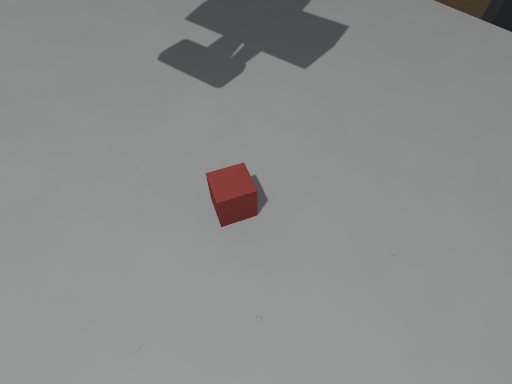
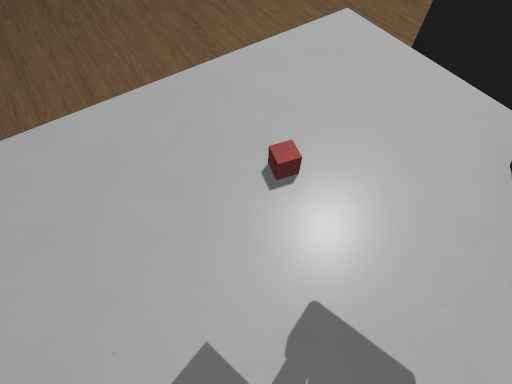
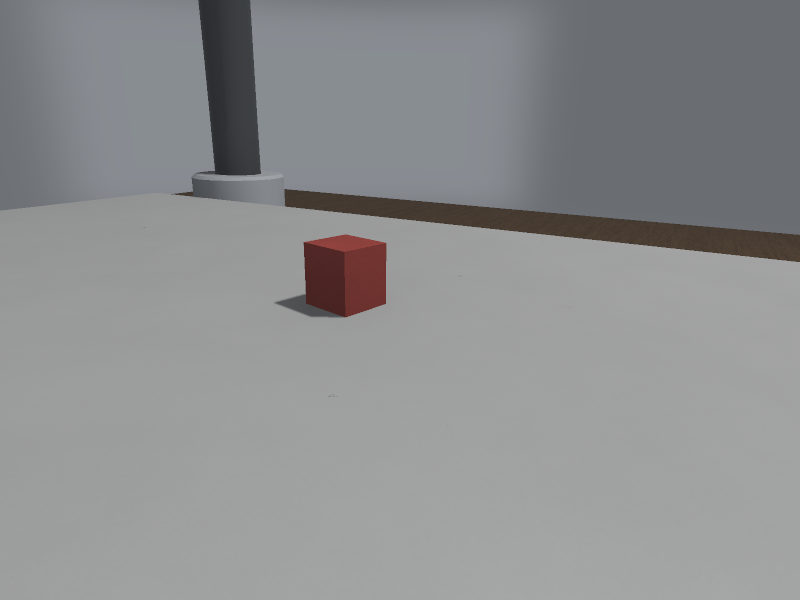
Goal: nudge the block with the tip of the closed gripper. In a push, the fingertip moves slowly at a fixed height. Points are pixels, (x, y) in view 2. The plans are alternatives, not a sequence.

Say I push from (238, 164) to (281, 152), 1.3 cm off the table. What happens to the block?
It slides, and turns clockwise by about 55° (seen from above).

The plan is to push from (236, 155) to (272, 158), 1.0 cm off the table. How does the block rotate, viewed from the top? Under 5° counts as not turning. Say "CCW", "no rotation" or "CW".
CW

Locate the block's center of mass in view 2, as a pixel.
(284, 160)

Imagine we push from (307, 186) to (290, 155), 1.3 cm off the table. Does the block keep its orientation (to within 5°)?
No

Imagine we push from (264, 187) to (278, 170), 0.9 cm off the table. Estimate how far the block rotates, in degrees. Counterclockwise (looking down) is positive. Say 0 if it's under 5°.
9

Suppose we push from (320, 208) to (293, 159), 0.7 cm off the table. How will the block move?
It slides, and turns counterclockwise by about 45° (seen from above).

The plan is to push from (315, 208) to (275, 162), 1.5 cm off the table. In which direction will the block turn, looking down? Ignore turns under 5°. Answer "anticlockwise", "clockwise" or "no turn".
clockwise

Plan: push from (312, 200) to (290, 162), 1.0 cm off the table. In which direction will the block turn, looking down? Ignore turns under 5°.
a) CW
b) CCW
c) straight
b

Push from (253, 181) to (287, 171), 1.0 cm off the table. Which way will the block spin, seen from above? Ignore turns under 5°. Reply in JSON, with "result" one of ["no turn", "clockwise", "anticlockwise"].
{"result": "anticlockwise"}

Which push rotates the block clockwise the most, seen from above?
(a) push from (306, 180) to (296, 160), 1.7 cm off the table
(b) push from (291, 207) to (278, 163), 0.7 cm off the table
(b)
